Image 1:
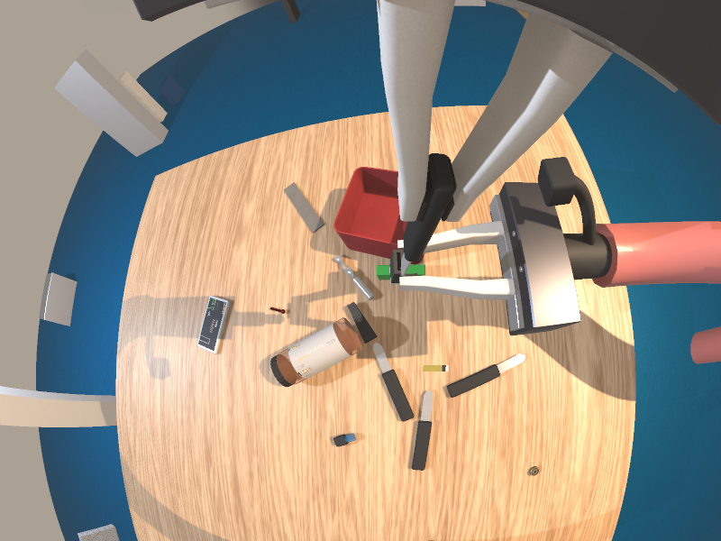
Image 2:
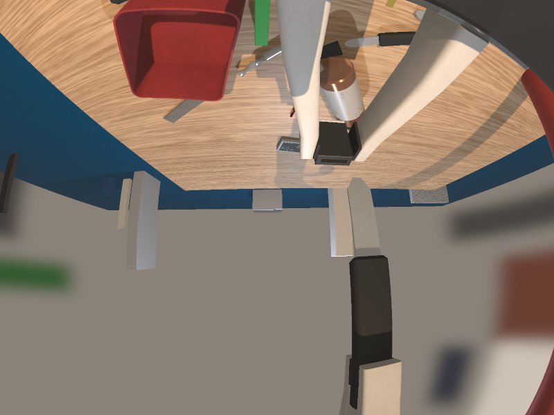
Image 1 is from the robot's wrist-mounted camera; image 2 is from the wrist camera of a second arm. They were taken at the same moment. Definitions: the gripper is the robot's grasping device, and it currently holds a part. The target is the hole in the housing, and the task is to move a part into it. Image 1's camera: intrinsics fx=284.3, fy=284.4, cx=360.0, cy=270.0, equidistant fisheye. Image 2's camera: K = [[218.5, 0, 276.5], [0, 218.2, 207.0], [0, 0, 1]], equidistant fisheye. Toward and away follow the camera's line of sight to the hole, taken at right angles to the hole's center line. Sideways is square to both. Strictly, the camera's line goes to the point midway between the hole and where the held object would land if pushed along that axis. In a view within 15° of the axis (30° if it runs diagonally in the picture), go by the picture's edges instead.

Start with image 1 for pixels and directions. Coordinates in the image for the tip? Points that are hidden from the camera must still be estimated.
(401, 271)

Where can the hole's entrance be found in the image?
(399, 261)

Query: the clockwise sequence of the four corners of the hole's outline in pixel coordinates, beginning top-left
(396, 252), (400, 252), (401, 270), (397, 270)

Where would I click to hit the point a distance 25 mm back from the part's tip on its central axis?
(405, 260)

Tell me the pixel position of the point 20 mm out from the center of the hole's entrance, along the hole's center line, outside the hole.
(402, 252)

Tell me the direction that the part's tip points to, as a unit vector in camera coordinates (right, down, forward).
[0.00, 0.32, 0.95]

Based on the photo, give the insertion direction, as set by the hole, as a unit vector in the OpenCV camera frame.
[0.00, 0.32, 0.95]

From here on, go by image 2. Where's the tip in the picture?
(356, 177)

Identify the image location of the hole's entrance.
(334, 161)

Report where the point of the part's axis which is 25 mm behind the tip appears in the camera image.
(363, 215)

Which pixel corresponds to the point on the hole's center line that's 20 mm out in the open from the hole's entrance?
(338, 189)

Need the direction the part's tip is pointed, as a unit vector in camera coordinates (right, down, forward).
[0.01, -0.91, 0.40]

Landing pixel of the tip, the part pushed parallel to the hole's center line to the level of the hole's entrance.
(353, 162)

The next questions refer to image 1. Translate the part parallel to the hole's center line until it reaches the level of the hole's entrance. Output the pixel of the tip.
(399, 275)

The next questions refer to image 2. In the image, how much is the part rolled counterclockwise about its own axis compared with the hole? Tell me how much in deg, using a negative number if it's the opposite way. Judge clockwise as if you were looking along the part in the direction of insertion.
1

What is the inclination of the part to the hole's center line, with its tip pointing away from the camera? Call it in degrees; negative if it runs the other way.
0

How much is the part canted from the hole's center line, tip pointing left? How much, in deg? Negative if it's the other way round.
0

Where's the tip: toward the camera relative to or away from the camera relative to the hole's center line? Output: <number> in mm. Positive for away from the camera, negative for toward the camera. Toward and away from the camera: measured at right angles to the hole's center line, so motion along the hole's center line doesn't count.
5
